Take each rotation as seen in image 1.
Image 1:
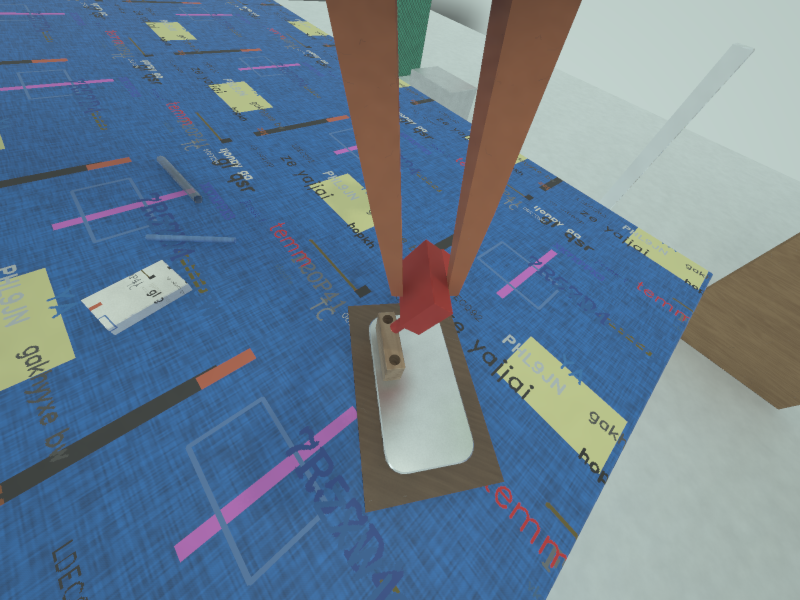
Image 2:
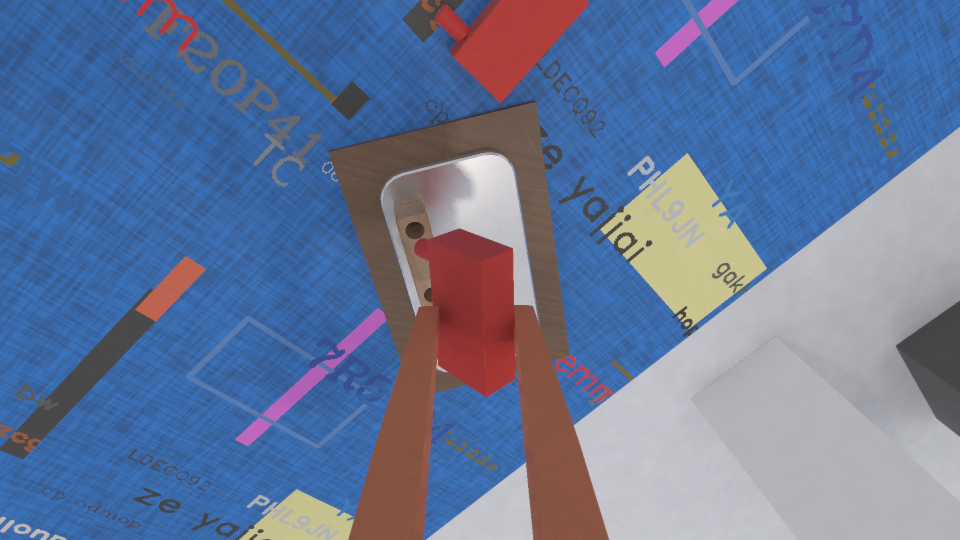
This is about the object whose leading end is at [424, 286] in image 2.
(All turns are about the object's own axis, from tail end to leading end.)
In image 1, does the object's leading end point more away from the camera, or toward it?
away

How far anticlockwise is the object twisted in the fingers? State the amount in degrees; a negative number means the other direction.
+3
